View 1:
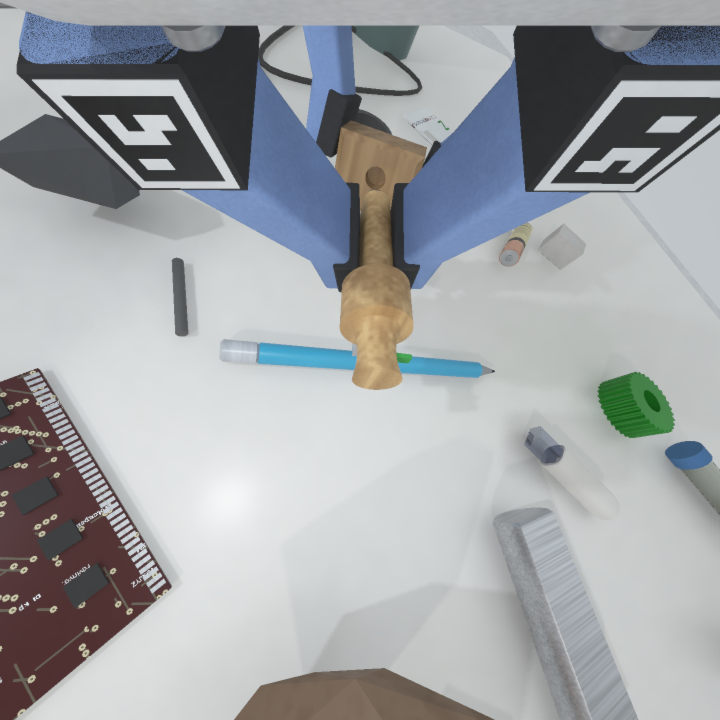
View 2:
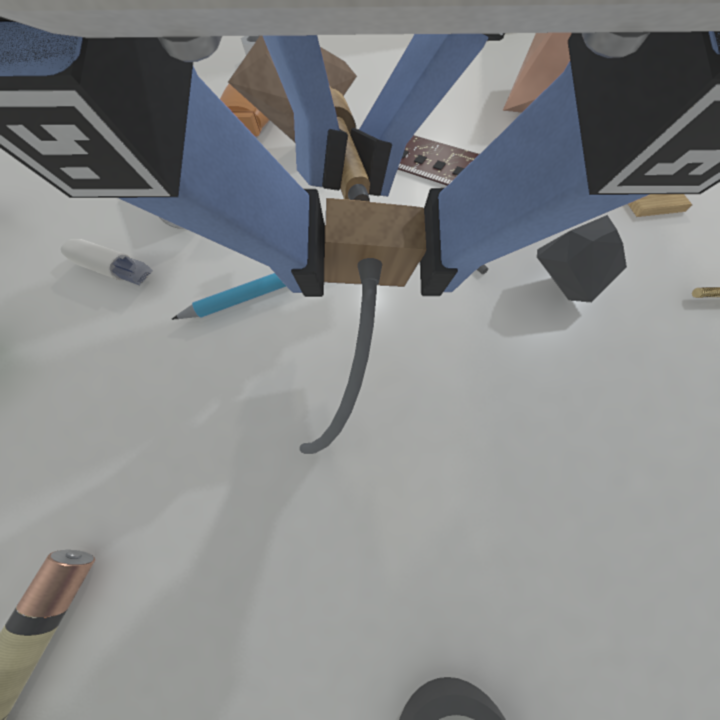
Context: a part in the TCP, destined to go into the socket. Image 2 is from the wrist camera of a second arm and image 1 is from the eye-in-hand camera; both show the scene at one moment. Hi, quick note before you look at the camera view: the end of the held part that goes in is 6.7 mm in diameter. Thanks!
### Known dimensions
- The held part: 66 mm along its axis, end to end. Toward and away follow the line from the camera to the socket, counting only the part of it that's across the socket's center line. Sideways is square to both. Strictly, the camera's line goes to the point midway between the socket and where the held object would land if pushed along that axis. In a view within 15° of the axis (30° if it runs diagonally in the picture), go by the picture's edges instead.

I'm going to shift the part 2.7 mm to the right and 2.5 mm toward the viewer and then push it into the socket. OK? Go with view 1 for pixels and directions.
No. That move goes the wrong way. Swing the part's tail end 15.3 degrees to the left and 8.9 degrees toward the viewer, pivoting on its leading end. Shift the part 2.7 mm to the left and 2.5 mm toward the viewer. Then push it straight in.
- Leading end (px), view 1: [374, 198]
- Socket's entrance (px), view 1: [375, 178]
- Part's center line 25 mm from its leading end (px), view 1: [375, 251]
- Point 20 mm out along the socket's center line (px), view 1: [364, 198]
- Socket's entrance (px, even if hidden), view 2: [368, 220]
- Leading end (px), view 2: [360, 202]
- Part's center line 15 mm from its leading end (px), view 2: [350, 174]
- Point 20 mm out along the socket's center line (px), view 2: [367, 169]
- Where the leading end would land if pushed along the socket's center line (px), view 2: [361, 226]
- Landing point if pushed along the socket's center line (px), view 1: [378, 189]

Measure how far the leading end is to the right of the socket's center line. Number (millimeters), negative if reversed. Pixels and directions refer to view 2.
-2.6

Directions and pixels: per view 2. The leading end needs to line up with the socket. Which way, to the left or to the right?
Right
